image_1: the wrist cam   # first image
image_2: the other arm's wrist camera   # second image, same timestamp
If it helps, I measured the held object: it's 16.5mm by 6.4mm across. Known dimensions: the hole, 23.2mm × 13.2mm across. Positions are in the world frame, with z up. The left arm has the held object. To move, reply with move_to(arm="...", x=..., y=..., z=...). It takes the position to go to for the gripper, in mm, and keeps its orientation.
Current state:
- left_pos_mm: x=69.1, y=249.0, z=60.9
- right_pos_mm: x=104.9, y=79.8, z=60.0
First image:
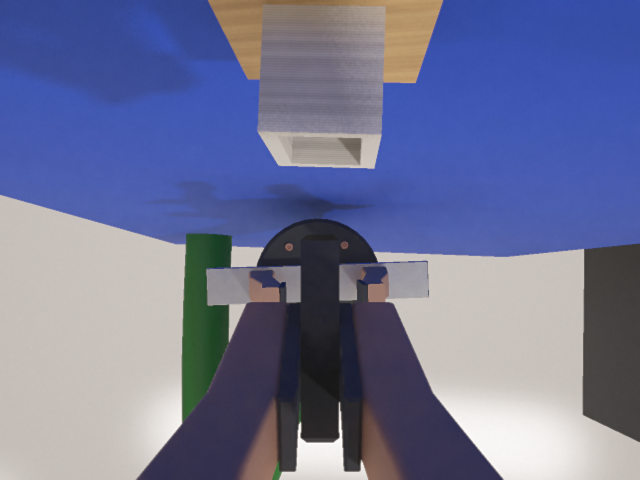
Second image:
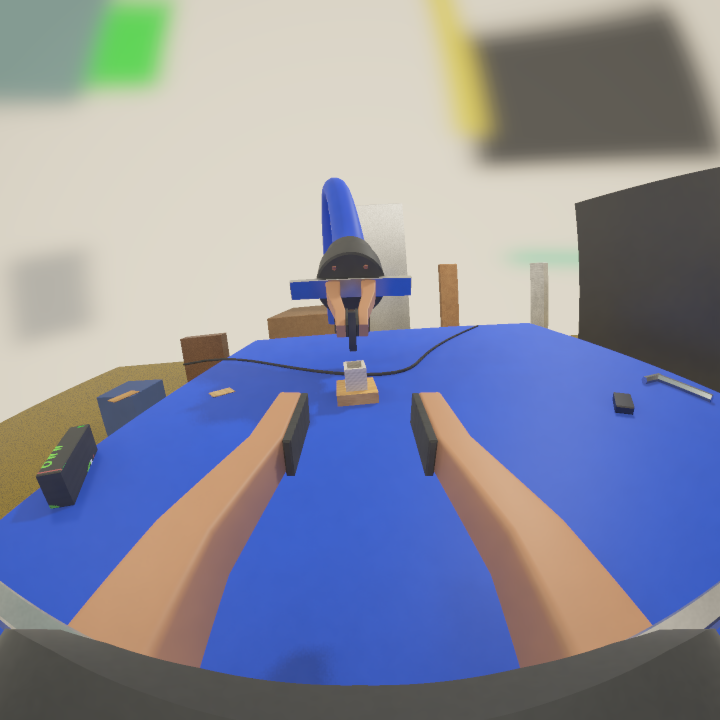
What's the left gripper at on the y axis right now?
249.0
